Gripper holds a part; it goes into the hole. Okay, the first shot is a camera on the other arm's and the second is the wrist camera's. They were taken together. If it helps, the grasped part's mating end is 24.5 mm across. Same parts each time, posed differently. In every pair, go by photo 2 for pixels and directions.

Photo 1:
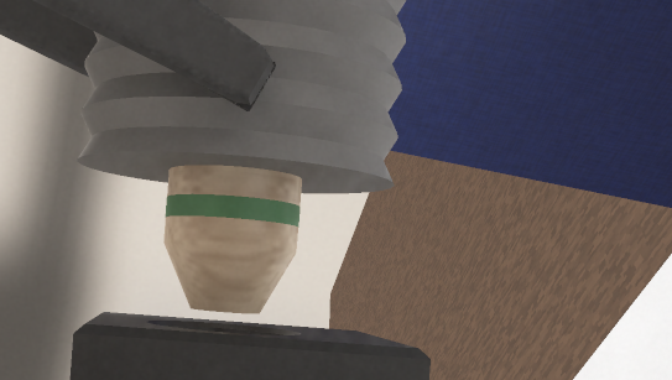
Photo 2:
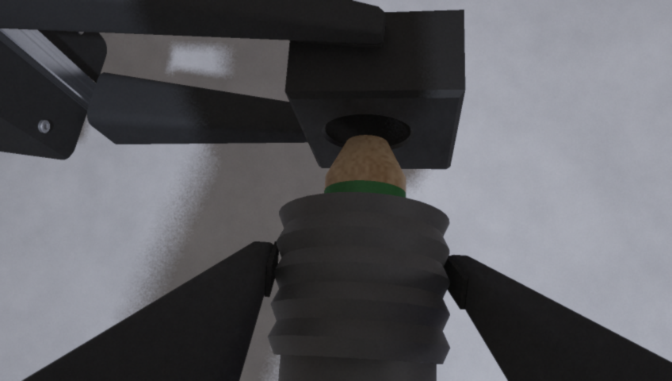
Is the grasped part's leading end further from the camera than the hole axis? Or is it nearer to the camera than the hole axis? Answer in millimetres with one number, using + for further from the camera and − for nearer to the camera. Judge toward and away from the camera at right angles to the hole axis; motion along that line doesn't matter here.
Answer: 0
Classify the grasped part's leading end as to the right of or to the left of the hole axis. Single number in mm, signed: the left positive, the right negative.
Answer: 0

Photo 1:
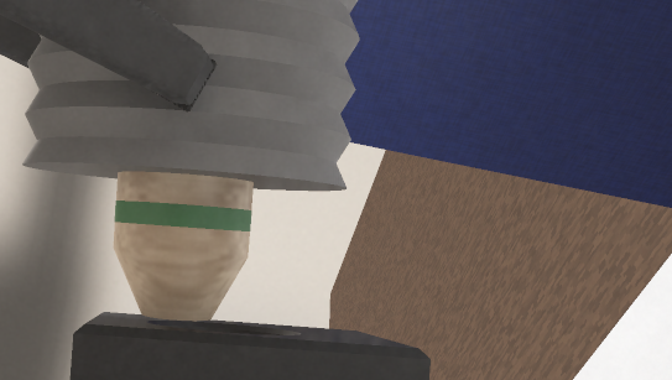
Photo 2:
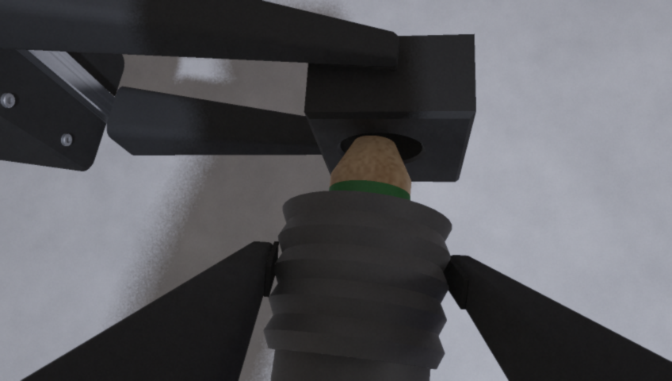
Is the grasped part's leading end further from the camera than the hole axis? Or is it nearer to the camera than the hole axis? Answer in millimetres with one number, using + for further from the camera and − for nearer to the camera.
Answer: -9
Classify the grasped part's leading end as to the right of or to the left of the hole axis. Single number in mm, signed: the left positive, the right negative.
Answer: 2

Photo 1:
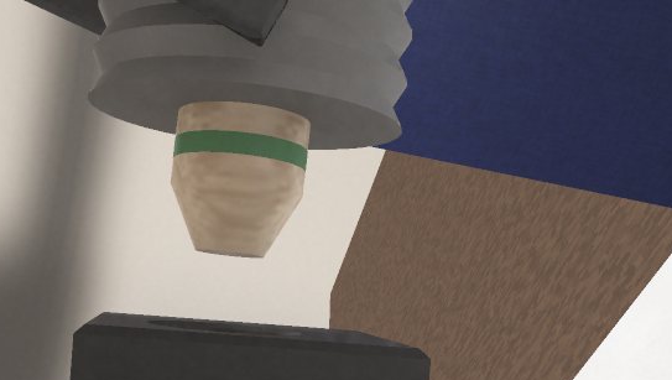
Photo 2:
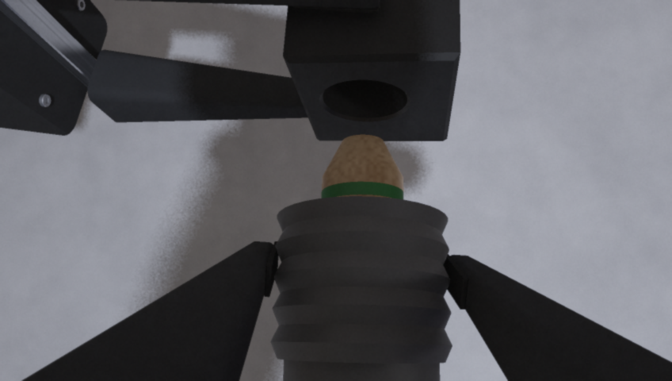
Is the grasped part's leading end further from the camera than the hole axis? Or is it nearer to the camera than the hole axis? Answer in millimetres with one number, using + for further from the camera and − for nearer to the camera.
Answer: 0
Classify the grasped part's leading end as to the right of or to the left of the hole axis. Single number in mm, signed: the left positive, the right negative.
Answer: 0

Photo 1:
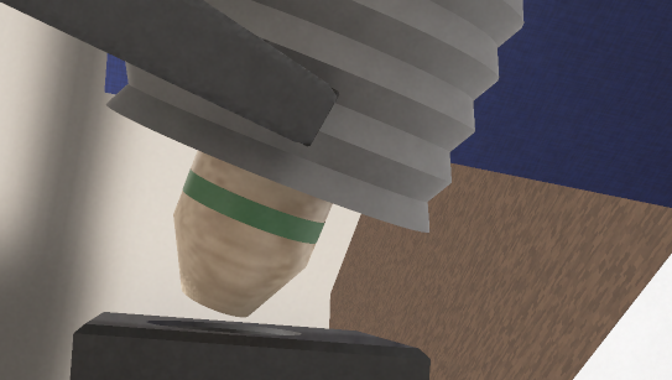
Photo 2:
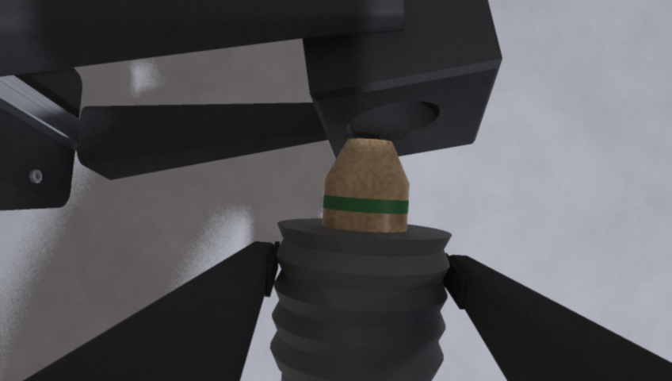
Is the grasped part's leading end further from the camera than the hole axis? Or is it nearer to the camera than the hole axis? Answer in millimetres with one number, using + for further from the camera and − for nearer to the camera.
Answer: -3
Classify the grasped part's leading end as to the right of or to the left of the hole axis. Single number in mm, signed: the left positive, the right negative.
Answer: 8
